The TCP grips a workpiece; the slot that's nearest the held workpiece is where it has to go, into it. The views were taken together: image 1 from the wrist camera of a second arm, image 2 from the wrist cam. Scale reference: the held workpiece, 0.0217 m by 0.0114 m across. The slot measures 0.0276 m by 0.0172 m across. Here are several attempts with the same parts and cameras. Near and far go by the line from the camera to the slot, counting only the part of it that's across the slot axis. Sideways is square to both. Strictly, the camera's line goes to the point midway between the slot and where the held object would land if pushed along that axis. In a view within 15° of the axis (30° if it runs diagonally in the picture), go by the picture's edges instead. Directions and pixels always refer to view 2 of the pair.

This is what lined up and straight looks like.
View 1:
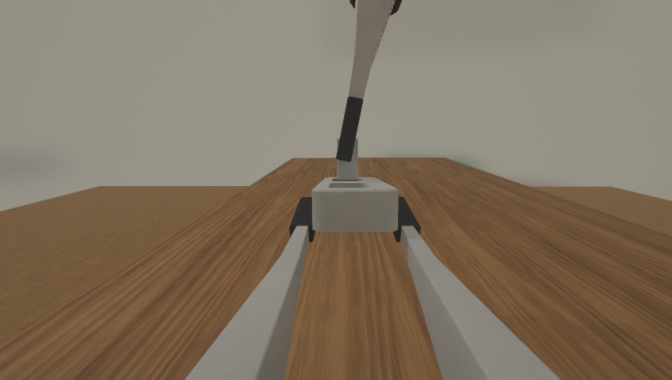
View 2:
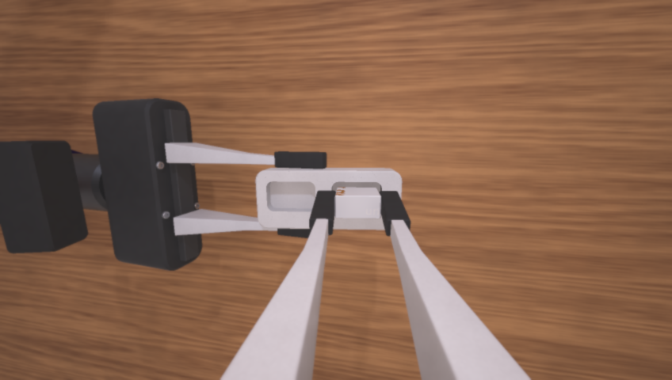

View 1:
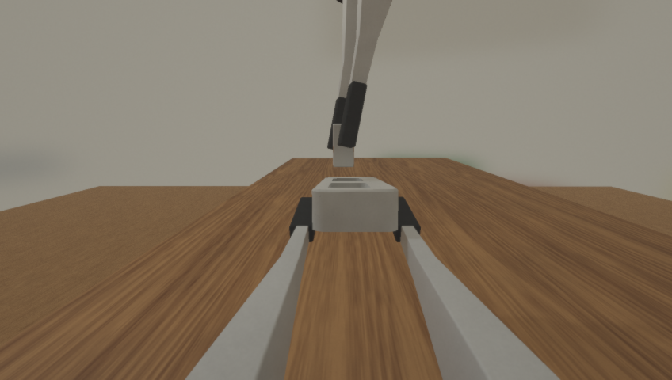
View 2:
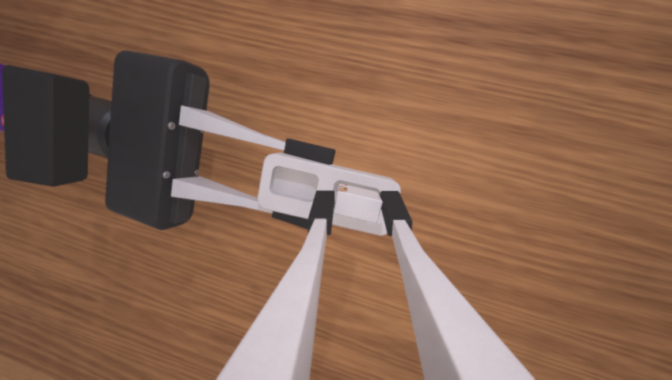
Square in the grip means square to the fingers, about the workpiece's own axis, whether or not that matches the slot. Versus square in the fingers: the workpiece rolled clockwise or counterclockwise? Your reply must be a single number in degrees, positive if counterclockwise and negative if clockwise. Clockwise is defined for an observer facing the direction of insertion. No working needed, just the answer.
-13

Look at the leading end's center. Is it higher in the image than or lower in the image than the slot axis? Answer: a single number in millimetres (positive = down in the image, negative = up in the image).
-2

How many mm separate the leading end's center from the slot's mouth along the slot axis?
7 mm

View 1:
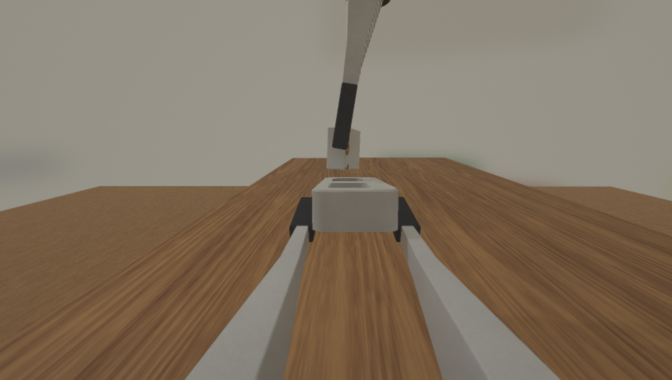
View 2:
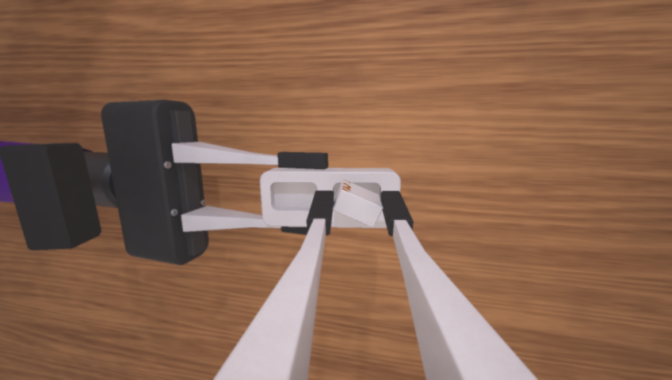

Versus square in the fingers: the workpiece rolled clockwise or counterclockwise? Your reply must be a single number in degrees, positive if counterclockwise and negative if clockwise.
-24

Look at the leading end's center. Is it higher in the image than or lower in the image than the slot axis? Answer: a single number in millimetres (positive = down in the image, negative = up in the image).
-2

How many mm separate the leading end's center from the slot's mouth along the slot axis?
6 mm

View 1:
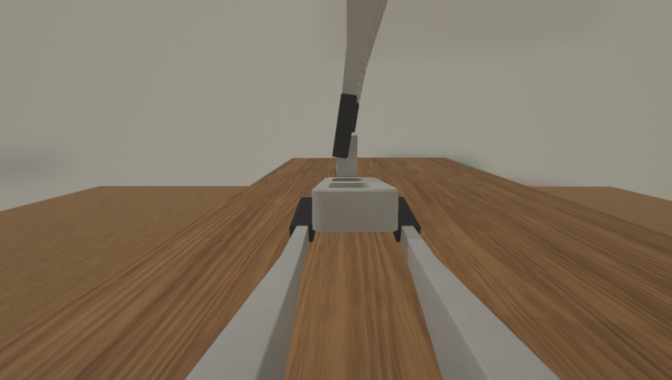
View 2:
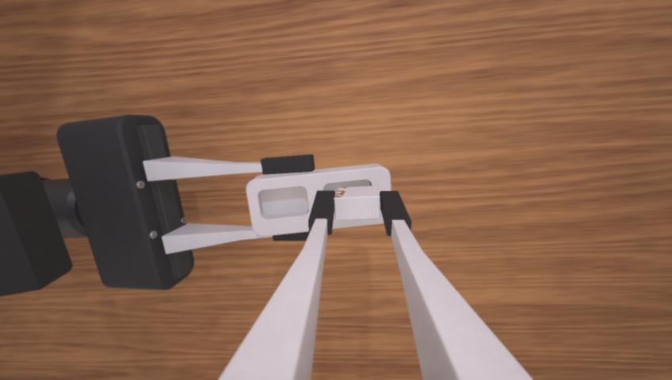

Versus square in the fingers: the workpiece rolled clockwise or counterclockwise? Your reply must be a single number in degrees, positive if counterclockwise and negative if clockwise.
4

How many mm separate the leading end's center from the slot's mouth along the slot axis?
4 mm
